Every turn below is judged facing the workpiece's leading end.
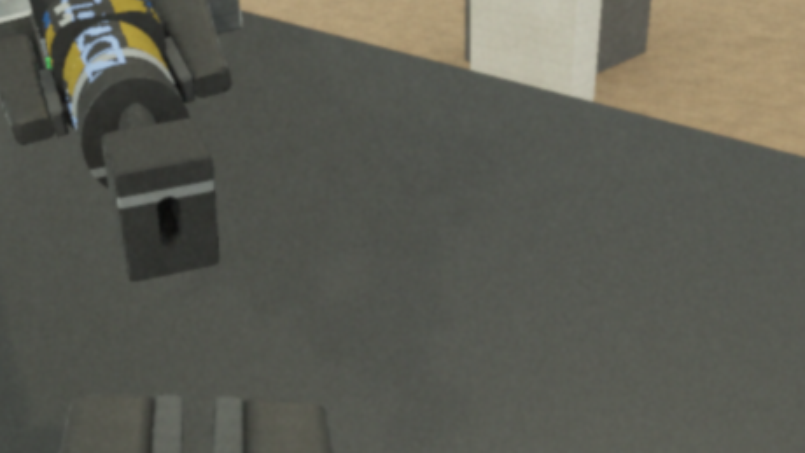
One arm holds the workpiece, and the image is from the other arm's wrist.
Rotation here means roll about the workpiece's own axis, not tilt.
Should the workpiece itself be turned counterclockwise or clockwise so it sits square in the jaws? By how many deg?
Counterclockwise, 5°
